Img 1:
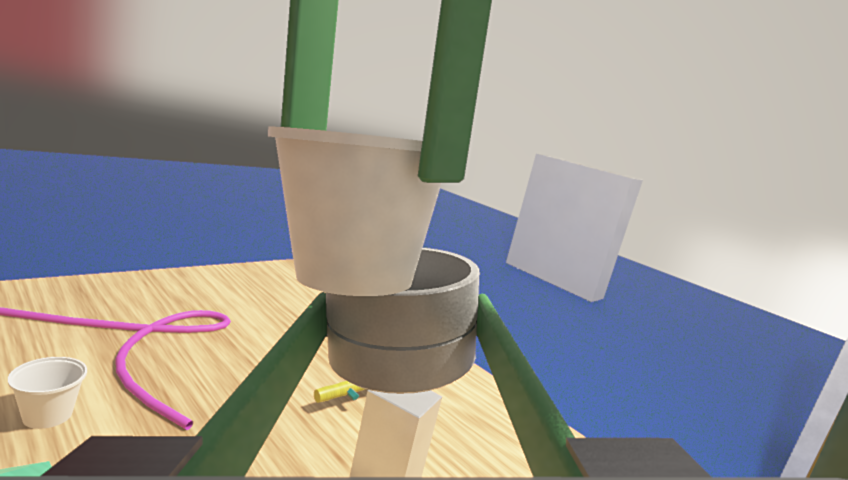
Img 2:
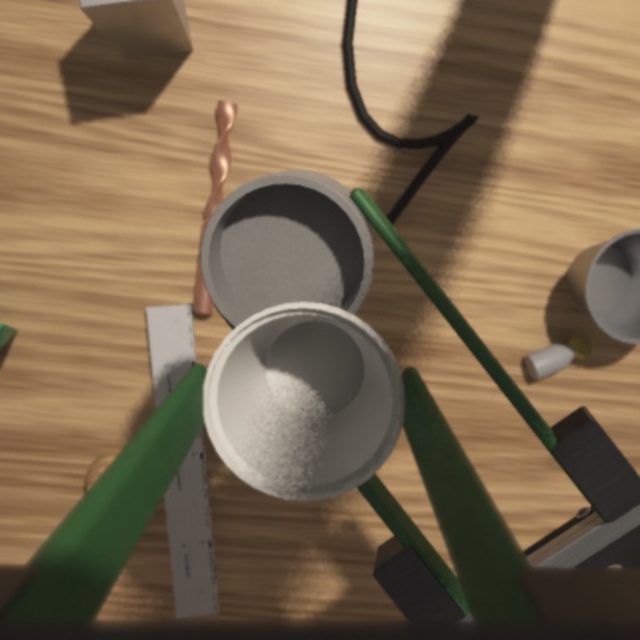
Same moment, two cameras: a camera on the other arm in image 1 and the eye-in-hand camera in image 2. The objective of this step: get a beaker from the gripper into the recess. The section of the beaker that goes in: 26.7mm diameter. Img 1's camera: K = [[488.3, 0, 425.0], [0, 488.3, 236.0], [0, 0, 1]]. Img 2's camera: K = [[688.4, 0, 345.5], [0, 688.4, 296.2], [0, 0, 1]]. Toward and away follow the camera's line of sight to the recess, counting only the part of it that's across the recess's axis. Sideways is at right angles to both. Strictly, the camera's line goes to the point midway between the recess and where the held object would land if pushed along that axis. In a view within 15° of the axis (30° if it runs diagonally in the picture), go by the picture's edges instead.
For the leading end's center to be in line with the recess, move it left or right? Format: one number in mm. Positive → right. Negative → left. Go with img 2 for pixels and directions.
-17.4
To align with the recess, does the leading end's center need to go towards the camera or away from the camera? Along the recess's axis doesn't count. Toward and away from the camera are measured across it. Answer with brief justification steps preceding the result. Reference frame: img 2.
Img 2: leading end at (315, 368), recess at (286, 262)
Img 1: leading end at (354, 278), recess at (402, 266)
Let g be the gap along the axis, d the offset away from img 2's camera, and s the offset to the right in img 2
s ≈ 17.4 mm
In img 2 it looks 17.0 mm out along the axis: 0.22 g + 0.95 d - 0.23 s = 17.0
In img 1 it looks -2.9 mm out along the axis: 0.95 g - 0.13 d - 0.27 s = -2.9
Solving: g = 4.8 mm, d = 21.0 mm
So: Towards
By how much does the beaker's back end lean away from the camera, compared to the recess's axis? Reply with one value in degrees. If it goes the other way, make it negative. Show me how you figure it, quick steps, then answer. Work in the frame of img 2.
Leading end at (315, 368)
30 mm back along its center line: (304, 400)
If it were straight, that would be at (302, 415)
The difference has a component of 14.4 px towards the camera
At about 4.5 px/mm, that's 14.4 / 4.5 = 3.2 mm
Its back end leans asin(3.2 / 30) = 6° that way, so its leading end points away from the camera
So: -6
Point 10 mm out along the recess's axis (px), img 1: (403, 232)
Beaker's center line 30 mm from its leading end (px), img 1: (364, 149)
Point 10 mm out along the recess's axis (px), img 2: (280, 270)
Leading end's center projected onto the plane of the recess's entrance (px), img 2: (317, 362)
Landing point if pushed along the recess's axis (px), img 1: (355, 298)
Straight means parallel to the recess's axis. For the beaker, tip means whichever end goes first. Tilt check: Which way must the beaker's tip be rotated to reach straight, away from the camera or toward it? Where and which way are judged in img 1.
The tip must be rotated 4° away from the camera.
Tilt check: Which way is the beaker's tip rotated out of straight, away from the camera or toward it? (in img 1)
The tip is rotated 4° toward the camera.
